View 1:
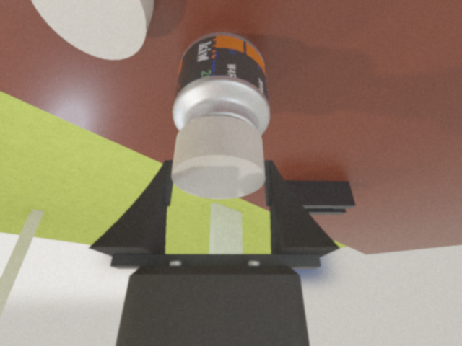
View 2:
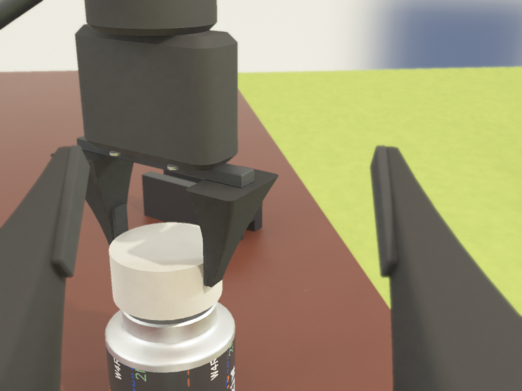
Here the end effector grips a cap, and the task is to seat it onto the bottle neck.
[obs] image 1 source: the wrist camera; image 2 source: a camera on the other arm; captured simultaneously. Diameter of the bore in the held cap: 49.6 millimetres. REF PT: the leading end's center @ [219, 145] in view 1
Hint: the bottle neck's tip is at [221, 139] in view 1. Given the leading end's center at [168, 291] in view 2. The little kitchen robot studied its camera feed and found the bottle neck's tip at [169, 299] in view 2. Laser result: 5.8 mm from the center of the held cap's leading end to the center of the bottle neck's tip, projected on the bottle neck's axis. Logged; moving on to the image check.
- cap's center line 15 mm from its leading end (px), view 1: [219, 165]
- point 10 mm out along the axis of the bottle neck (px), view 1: [220, 152]
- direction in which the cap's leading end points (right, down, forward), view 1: [0.00, -0.88, 0.47]
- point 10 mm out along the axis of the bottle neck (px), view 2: [168, 281]
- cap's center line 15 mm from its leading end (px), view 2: [166, 264]
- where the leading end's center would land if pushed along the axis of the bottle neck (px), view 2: [168, 300]
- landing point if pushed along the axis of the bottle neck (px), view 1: [219, 138]
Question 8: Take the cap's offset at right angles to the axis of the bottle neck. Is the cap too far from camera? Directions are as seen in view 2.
No
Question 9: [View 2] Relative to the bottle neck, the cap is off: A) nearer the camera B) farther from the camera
A
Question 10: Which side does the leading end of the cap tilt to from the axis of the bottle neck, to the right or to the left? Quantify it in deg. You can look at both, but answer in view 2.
0°
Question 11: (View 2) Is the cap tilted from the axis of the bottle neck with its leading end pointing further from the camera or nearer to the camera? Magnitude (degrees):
0°
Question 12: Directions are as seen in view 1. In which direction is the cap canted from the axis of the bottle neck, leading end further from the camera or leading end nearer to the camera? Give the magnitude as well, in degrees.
0°
